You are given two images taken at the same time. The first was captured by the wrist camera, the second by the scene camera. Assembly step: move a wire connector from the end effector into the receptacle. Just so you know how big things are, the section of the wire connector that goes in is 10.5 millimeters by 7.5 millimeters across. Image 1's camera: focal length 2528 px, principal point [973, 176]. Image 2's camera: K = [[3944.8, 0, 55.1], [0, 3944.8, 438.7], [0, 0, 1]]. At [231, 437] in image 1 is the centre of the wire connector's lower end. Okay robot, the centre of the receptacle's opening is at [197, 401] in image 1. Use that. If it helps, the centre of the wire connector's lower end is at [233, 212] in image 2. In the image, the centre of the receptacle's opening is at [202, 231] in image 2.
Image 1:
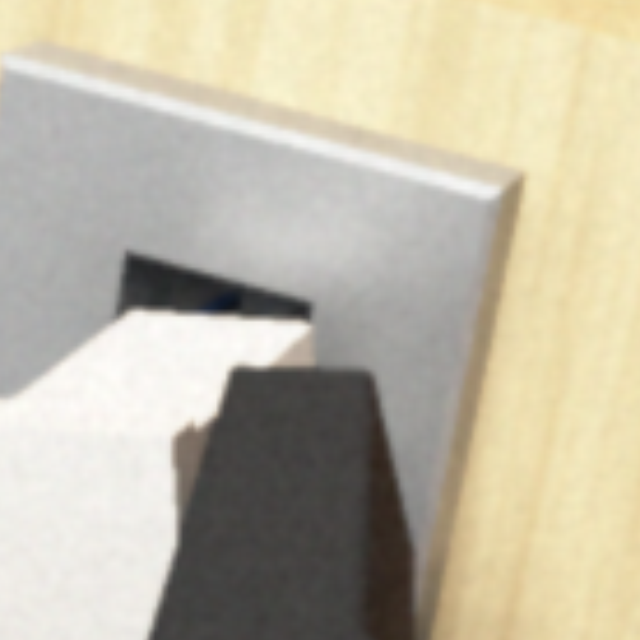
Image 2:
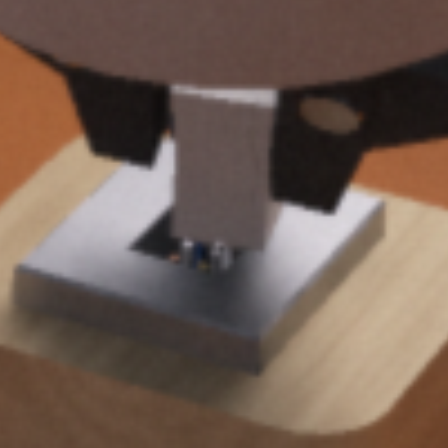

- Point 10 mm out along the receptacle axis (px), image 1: [87, 483]
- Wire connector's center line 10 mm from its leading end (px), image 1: [123, 539]
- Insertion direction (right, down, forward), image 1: [0.12, -0.22, 0.97]
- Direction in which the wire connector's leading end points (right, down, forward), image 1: [0.12, -0.28, 0.95]
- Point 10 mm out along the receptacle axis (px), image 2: [208, 121]
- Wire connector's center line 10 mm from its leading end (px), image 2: [238, 105]
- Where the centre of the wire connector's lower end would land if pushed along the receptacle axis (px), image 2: [231, 239]
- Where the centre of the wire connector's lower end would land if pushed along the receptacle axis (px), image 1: [255, 417]

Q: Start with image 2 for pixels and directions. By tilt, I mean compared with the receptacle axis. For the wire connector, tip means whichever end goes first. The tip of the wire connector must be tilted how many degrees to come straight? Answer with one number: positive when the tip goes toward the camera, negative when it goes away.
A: +3°

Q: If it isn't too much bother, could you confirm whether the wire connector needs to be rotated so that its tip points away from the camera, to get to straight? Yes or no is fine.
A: No

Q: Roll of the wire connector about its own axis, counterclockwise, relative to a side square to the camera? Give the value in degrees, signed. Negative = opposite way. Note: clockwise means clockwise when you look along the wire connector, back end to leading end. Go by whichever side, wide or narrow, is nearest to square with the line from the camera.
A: -12

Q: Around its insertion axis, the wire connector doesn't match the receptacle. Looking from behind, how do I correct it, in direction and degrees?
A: Clockwise by 12°

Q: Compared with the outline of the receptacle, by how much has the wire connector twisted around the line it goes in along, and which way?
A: Anticlockwise, 12°.

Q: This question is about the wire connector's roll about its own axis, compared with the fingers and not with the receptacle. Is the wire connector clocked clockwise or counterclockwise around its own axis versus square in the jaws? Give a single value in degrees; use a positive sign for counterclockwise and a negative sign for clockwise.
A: 0

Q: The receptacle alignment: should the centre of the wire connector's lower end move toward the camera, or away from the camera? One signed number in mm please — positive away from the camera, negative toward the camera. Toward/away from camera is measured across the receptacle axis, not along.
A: 1.0

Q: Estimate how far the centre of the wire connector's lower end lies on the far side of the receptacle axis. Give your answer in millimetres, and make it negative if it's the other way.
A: -1.0

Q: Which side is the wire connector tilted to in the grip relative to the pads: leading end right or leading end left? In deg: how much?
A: Right, 6°

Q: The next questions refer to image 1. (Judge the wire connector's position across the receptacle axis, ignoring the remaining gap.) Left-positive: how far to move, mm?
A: 2.5 mm

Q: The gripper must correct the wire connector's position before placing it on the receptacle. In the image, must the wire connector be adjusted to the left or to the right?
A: To the left

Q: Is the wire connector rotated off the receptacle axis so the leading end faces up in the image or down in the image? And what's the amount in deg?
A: Up, 3°
